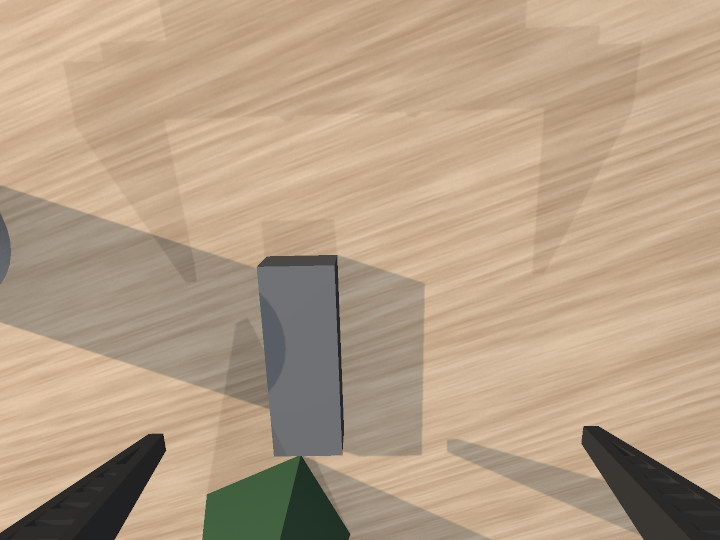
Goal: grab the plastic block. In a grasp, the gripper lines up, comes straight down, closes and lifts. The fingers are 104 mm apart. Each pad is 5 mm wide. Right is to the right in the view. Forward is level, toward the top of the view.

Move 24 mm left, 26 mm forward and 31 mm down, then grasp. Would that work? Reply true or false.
true

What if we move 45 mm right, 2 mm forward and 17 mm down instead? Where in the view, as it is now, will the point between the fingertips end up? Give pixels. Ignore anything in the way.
(528, 396)

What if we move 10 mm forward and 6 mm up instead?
(372, 419)

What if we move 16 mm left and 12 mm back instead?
(310, 478)

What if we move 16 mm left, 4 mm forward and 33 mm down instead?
(319, 359)

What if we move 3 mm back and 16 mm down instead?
(370, 411)
